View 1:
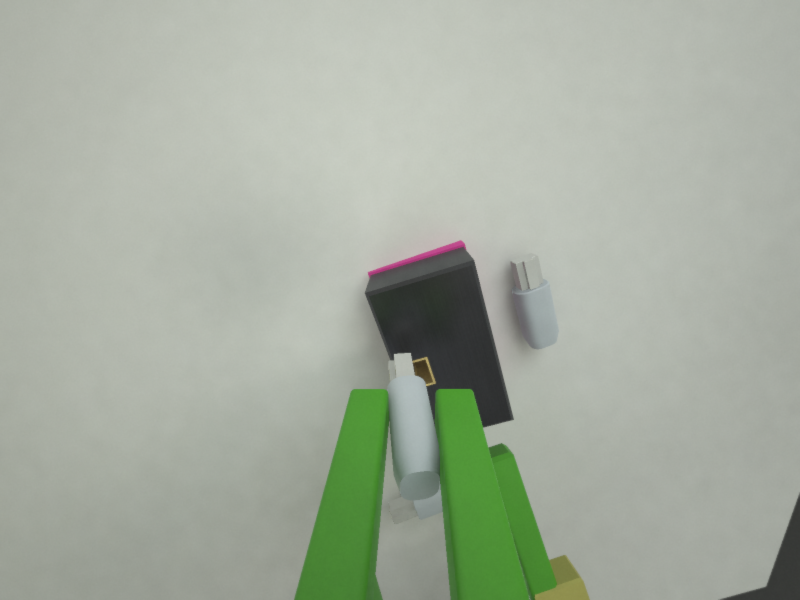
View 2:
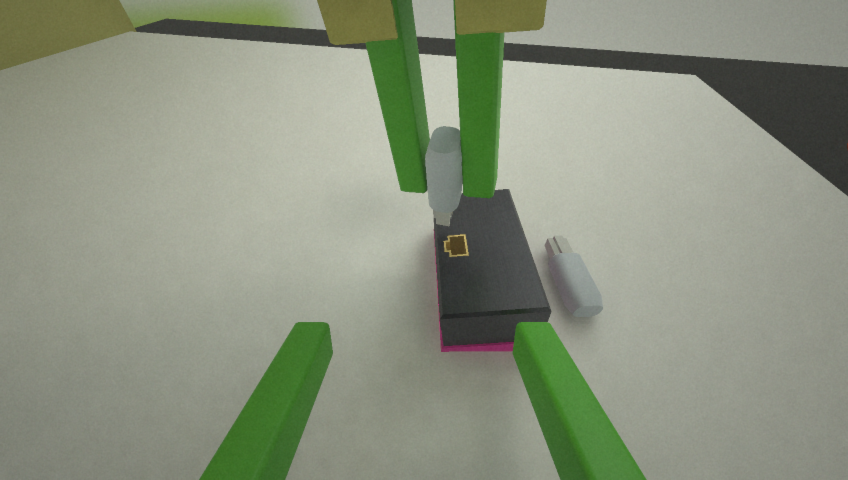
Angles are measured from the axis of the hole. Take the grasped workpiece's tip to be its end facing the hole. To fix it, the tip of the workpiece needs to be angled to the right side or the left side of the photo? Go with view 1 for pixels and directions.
It needs to be angled to the right side.

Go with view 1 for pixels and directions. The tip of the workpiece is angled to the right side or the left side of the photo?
It is angled to the left side.

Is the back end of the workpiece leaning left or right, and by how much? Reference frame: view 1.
Right, 6°

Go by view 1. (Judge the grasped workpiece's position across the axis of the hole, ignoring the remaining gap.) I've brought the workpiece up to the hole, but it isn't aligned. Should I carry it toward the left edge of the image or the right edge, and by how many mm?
The right edge, 7.9 mm

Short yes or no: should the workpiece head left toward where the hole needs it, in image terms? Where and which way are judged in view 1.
No

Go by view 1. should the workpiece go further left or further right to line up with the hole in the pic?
further right

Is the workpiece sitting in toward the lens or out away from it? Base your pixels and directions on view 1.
in

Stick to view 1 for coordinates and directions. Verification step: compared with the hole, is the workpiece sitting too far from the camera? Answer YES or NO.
NO

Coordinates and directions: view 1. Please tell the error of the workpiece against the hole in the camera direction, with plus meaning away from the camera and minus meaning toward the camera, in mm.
-10.6 mm

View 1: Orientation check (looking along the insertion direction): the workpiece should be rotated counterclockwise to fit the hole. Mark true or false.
True

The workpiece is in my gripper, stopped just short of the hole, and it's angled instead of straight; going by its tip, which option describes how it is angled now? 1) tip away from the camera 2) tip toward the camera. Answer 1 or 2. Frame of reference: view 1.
2

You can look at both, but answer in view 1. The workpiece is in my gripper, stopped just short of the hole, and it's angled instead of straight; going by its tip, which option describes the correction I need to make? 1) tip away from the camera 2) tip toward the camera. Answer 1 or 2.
1
